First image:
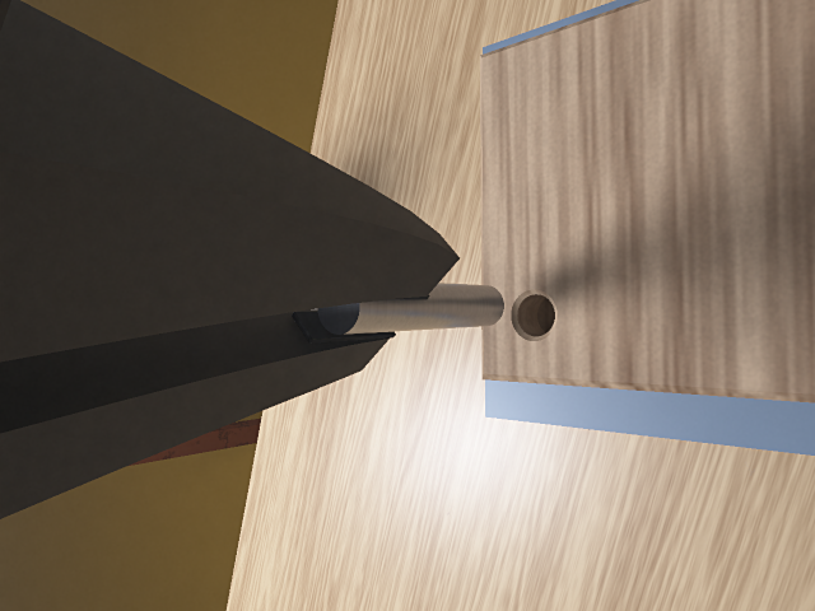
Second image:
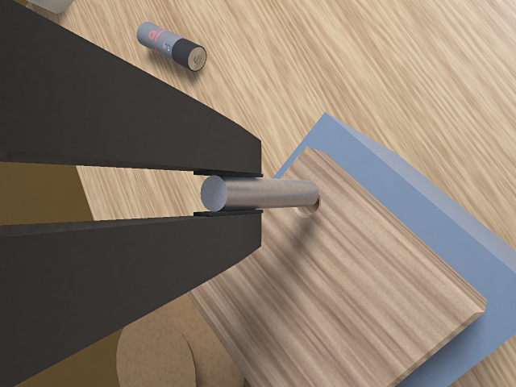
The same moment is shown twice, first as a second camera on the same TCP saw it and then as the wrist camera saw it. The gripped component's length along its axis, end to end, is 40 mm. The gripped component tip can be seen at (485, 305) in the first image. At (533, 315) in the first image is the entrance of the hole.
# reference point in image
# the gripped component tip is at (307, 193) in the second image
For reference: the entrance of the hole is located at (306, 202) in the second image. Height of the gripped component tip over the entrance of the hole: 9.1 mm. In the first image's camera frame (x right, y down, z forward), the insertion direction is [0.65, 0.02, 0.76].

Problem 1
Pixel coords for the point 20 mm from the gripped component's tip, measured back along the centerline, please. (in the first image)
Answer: (423, 305)
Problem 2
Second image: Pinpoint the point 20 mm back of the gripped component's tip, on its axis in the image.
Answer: (267, 193)
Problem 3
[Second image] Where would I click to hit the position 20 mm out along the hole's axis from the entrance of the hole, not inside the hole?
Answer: (274, 200)
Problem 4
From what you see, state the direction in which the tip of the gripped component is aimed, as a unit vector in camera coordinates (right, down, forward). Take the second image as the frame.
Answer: [0.59, 0.00, 0.81]
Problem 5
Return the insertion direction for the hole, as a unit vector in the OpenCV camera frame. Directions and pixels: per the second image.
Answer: [0.53, 0.05, 0.85]
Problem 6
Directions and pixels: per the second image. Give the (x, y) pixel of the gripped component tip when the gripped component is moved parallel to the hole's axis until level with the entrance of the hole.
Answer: (319, 194)
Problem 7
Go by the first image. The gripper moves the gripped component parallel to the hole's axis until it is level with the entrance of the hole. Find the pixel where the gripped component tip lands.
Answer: (511, 306)
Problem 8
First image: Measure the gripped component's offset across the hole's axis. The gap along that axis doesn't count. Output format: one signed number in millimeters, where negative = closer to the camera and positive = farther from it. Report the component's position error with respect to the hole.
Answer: 5
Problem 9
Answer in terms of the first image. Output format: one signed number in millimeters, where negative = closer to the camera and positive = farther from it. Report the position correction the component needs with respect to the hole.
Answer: -5
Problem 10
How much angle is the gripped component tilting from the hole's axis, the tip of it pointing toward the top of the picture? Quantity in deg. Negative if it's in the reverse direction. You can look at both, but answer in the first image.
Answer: 1
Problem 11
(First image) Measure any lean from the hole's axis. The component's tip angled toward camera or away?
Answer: away
